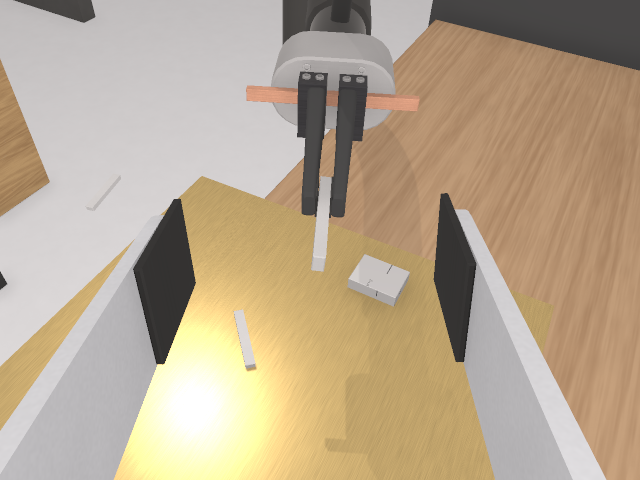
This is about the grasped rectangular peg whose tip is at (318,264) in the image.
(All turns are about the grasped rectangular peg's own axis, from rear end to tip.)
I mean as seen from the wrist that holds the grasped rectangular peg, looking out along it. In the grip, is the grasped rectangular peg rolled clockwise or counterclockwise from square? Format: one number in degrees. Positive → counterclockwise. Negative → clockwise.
4
